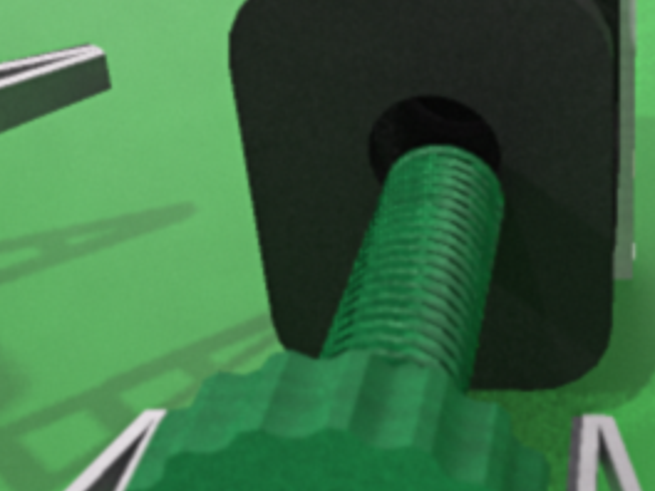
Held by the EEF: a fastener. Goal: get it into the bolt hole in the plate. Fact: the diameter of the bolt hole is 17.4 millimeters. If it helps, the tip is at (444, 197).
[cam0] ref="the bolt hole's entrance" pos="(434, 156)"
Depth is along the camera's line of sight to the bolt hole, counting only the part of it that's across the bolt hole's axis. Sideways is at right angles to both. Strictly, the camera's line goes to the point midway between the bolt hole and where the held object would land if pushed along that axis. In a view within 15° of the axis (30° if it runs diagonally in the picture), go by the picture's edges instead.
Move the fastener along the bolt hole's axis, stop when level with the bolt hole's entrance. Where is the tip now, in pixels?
(448, 185)
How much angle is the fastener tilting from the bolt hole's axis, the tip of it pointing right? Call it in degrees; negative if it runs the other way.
0
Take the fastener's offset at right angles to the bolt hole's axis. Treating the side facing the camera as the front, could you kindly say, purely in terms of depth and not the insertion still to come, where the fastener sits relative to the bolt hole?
Behind it
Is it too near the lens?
No
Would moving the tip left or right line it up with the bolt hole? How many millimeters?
3 mm left
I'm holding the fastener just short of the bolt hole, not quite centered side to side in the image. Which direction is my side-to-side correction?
Leftward.
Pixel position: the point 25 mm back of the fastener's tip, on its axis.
(415, 301)
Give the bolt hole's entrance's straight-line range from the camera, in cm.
17.6 cm
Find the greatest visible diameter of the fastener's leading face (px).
113
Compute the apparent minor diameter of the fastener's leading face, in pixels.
95
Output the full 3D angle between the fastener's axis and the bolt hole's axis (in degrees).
0
